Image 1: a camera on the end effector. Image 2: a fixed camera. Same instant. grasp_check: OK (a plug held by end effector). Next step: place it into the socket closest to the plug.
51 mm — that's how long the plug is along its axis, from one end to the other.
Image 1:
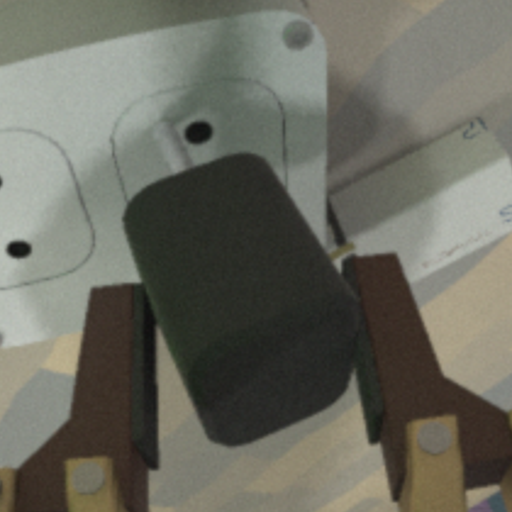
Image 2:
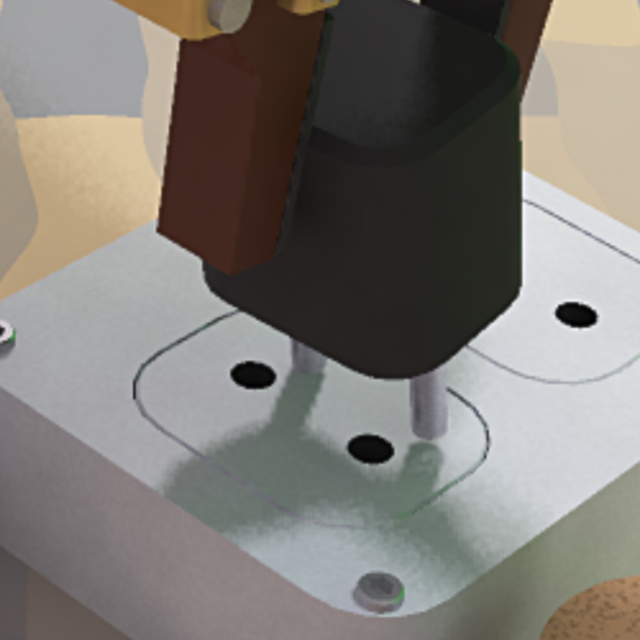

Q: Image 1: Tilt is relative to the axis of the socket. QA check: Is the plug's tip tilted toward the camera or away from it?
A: The tip is tilted 4° toward the camera.
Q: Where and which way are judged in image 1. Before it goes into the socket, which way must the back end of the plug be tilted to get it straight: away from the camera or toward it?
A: The back end must be tilted 4° toward the camera.
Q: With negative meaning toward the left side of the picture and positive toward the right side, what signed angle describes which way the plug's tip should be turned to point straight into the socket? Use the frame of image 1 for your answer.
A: +10°
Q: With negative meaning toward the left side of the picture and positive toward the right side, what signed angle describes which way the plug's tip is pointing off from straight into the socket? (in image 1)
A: -10°
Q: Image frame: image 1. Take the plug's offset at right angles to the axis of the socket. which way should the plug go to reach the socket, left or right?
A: right
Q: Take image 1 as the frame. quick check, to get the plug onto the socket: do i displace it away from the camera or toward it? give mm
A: away from the camera, 3.8 mm
